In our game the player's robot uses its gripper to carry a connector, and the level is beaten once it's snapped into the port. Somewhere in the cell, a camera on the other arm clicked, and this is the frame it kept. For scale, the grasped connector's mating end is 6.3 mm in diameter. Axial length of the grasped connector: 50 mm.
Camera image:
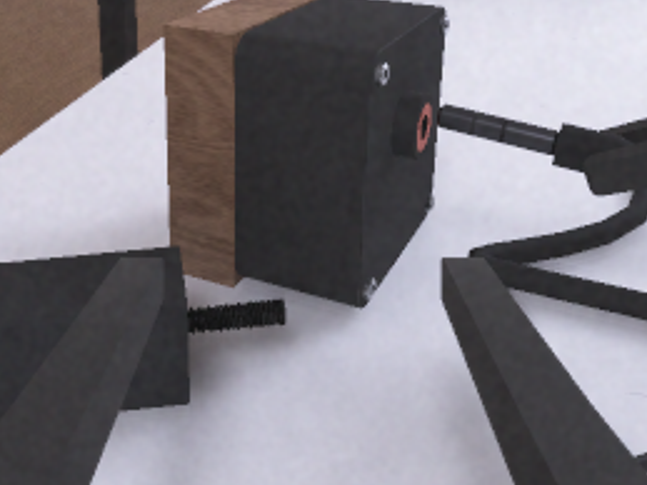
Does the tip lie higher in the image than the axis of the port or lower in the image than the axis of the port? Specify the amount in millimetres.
3.8 mm higher
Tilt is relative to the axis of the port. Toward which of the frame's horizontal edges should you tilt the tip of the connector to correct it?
Toward the bottom edge
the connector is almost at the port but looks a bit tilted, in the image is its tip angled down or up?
its tip is angled up.
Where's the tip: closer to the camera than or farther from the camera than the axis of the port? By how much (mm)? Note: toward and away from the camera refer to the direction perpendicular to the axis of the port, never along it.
Hard to tell from this view: probably between 5.0 mm closer and 6.0 mm farther. I'd look again from closer, or from another side.
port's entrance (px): [424, 127]
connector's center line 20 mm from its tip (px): [517, 133]
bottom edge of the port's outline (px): [421, 140]
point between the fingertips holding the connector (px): [591, 163]
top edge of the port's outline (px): [426, 114]
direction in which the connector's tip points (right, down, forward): [-0.89, -0.22, 0.39]
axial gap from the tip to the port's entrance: 2.7 mm
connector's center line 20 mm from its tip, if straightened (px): [518, 128]
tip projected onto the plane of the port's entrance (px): [429, 113]
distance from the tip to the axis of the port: 5.0 mm
